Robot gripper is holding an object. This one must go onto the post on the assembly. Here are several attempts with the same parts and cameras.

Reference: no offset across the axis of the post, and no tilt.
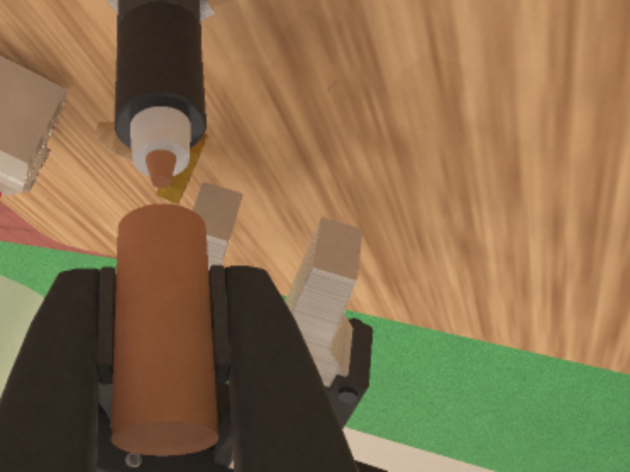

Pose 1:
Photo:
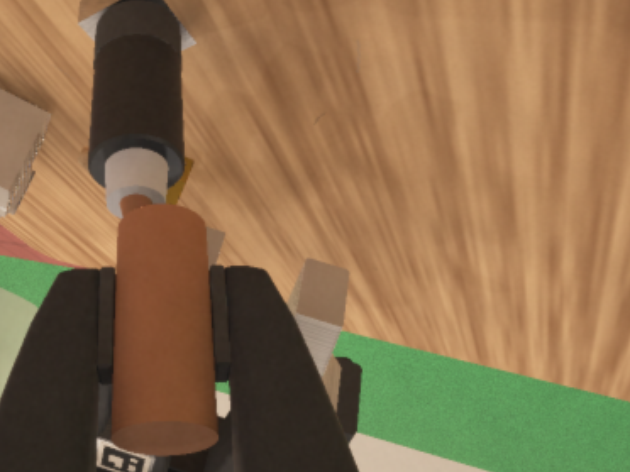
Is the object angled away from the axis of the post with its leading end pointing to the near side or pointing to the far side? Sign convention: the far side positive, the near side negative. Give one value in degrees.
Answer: 0
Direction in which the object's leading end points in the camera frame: [-0.01, -0.82, 0.58]
